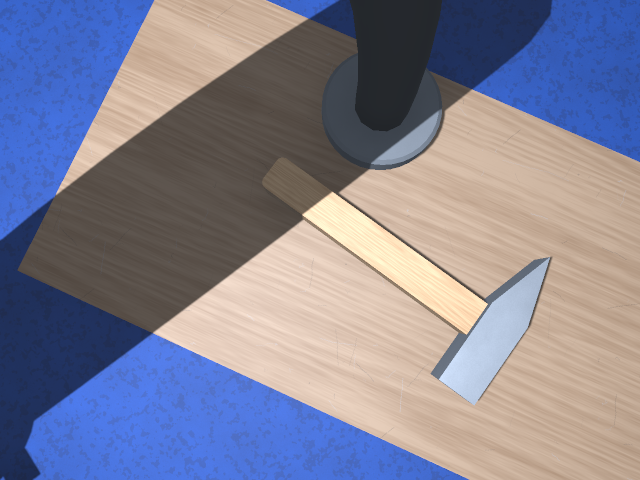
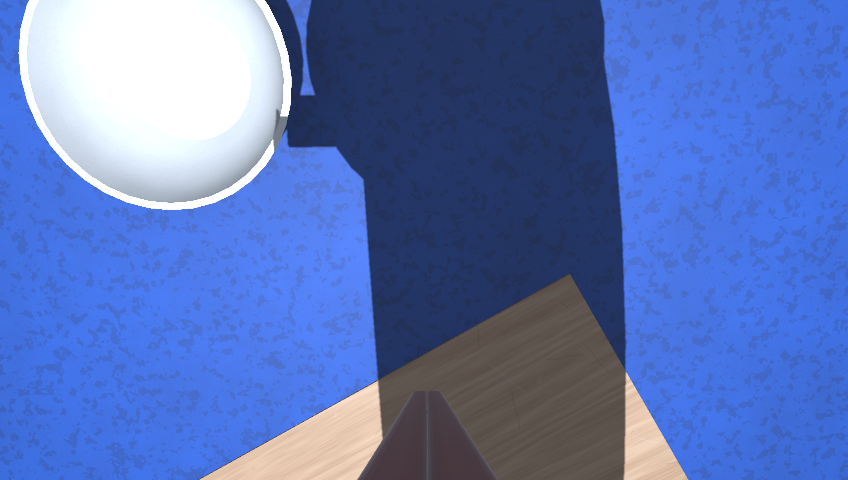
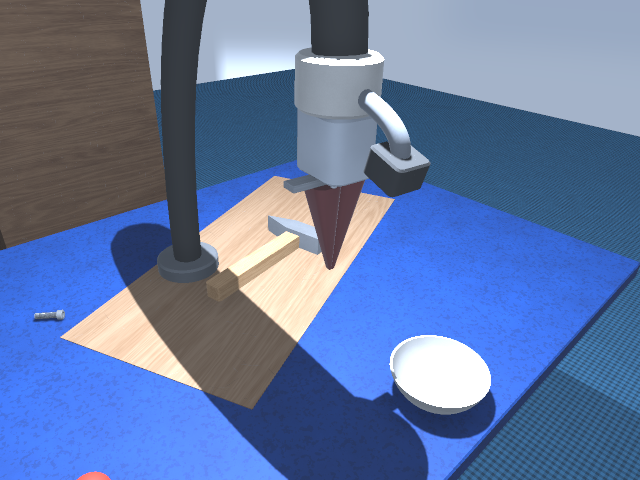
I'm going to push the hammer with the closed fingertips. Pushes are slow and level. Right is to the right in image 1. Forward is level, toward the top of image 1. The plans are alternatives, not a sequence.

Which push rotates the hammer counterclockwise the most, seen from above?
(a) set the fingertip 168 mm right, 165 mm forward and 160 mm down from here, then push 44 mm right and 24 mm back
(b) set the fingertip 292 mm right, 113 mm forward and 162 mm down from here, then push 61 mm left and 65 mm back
(b)

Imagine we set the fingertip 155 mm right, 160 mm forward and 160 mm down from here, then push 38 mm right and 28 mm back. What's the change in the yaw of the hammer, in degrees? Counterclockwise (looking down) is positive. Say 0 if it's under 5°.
0

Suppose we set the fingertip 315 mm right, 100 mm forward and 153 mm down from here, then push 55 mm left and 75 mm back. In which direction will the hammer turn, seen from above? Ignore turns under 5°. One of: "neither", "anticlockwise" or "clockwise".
anticlockwise

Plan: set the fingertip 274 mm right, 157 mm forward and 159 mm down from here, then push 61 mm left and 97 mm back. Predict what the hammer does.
It slides, and turns counterclockwise by about 35° (seen from above).

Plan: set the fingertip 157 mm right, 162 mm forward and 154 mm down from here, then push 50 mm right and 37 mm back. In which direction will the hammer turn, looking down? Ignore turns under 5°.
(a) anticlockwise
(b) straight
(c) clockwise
b
